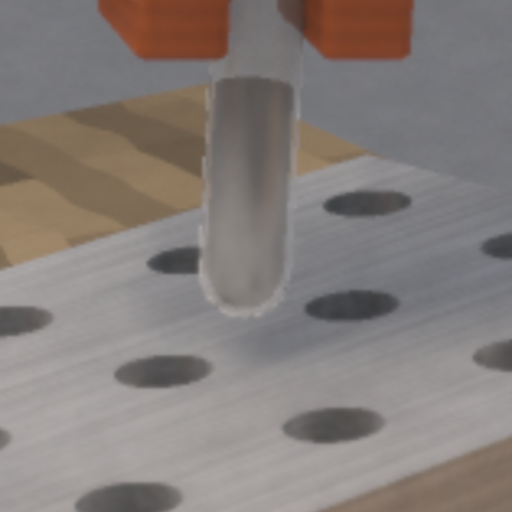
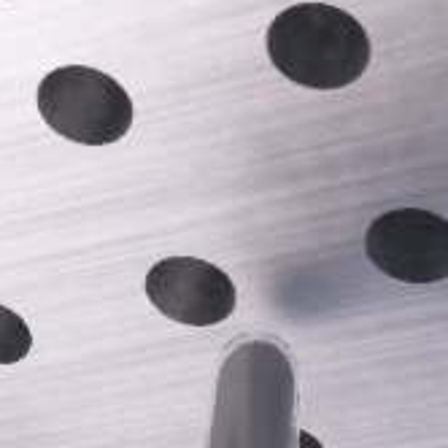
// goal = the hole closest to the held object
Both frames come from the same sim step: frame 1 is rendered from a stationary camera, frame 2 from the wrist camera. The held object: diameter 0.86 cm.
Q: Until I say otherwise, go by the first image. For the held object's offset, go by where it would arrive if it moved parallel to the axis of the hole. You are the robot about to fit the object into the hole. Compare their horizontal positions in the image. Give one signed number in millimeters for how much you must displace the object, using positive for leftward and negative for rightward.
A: +8 mm

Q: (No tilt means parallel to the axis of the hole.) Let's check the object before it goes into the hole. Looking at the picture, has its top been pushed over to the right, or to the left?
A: Right

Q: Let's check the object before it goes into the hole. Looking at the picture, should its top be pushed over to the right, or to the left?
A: Left

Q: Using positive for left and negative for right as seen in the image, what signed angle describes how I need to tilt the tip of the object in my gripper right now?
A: -7°

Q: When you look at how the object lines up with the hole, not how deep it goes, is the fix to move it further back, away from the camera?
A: No

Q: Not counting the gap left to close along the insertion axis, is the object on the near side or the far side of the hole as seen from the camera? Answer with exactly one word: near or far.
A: far
